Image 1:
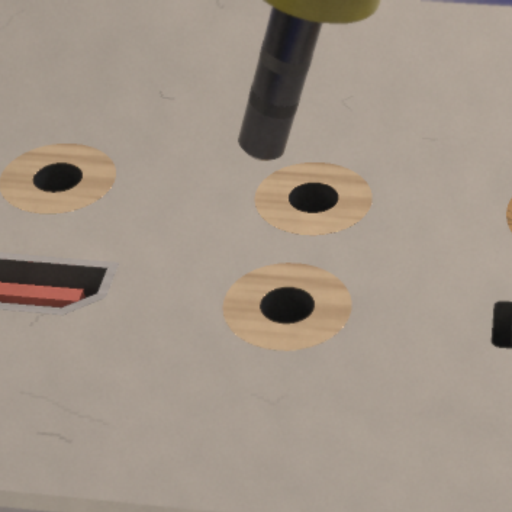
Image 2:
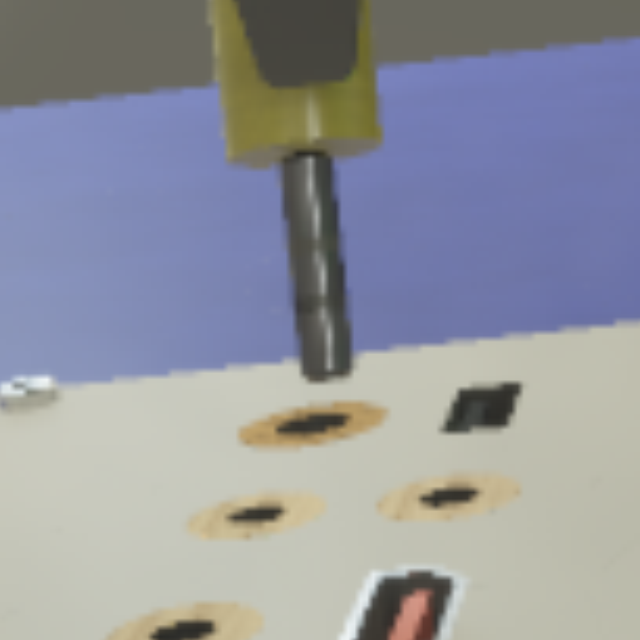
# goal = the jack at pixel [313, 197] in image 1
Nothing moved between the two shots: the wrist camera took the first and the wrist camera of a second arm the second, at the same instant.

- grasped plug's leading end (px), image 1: [259, 150]
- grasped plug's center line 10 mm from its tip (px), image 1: [292, 31]
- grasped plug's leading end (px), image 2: [328, 380]
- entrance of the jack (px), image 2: [256, 515]
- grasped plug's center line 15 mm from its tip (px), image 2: [303, 136]
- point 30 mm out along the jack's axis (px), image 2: [177, 48]
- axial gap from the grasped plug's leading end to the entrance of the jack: 9 mm
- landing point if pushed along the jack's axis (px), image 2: [349, 518]
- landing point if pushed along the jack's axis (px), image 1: [267, 248]
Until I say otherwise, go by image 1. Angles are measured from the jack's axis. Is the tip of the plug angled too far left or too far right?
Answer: Too far left
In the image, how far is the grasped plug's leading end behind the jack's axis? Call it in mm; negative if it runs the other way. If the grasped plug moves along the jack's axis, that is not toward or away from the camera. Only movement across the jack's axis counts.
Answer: -6
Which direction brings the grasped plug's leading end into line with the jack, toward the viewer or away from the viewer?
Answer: away
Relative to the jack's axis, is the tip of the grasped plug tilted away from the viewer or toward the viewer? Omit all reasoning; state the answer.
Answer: away
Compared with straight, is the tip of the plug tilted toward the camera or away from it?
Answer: The tip is tilted 3° away from the camera.
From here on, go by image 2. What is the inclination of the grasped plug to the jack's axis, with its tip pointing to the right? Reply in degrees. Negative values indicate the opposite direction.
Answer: -3
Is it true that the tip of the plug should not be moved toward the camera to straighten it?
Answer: Yes
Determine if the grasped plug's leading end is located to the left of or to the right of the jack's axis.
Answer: right
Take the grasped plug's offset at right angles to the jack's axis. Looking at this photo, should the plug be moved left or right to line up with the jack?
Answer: It should be moved left.
